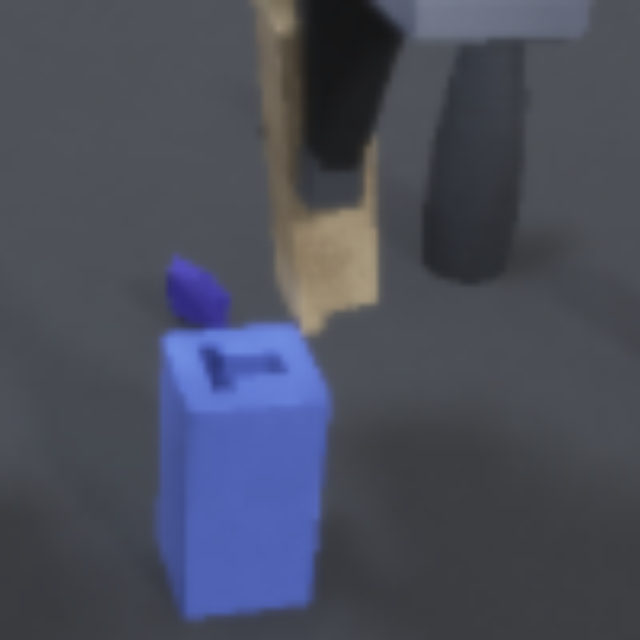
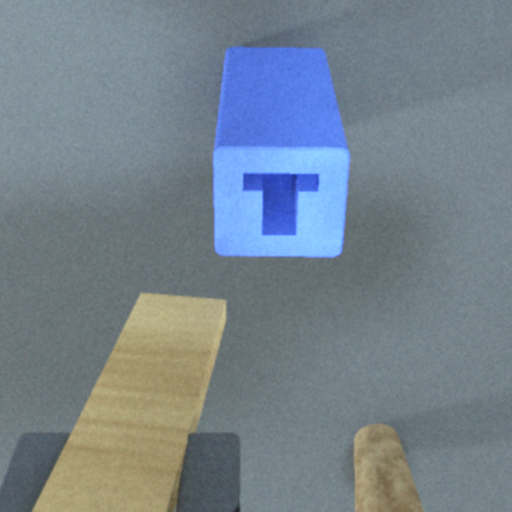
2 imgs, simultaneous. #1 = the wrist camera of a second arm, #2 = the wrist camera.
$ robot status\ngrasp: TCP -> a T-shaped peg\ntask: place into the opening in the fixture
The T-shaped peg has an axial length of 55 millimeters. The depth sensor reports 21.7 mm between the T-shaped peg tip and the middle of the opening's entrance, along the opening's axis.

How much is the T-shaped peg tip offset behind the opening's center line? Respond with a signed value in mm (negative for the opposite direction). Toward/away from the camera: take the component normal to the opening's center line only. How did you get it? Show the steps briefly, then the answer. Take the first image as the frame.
The first image: tip at (330, 301), opening at (244, 365)
The second image: tip at (184, 331), opening at (280, 204)
Let g be the gap along the axis, d the offset away from the first image's camera, and s the offset to the right in the first image
s ≈ 13.3 mm
In the first image it looks 11.0 mm out along the axis: 0.83 g + 0.55 d - 0.02 s = 11.0
In the second image it looks -16.4 mm across the axis (right is positive): 0.93 d - 0.36 s = -16.4
Solving: g = 21.8 mm, d = -12.5 mm
So: -12.5

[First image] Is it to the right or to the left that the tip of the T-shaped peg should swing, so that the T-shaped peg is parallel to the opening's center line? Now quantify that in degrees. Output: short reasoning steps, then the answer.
Tip at (330, 301)
10 mm back along its center line: (327, 252)
If it were straight, that would be at (335, 246)
The difference has a component of 7.7 px to the left
At about 6.5 px/mm, that's 7.7 / 6.5 = 1.2 mm
Its back end leans asin(1.2 / 10) = 7° that way, so its tip points to the right
So: Left, 7 deg

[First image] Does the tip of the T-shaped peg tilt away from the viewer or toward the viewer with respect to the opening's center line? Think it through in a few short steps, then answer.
If it were straight, the T-shaped peg would be seen about 59° from end-on
It's seen about 50° from end-on
Its back end leans 59 - 50 = 9° toward the viewer, so its tip points away from the viewer
So: Away
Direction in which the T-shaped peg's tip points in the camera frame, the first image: [0.05, 0.84, 0.54]
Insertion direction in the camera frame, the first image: [-0.08, 0.91, 0.40]
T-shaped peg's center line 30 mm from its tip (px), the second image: (126, 495)
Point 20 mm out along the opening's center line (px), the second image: (283, 281)
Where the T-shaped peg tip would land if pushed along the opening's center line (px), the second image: (196, 243)
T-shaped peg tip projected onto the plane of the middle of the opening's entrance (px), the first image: (320, 412)
